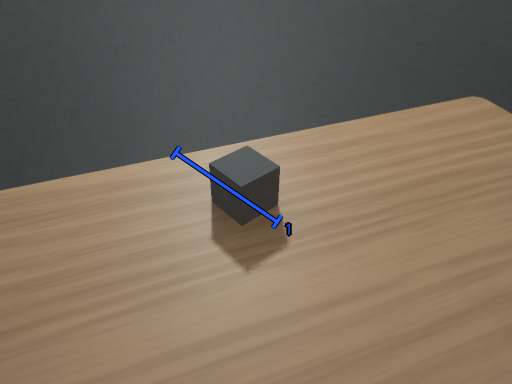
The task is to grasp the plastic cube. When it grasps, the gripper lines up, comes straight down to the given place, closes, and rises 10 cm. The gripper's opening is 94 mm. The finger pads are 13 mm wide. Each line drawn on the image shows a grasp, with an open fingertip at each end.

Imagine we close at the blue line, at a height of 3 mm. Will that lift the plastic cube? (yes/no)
yes
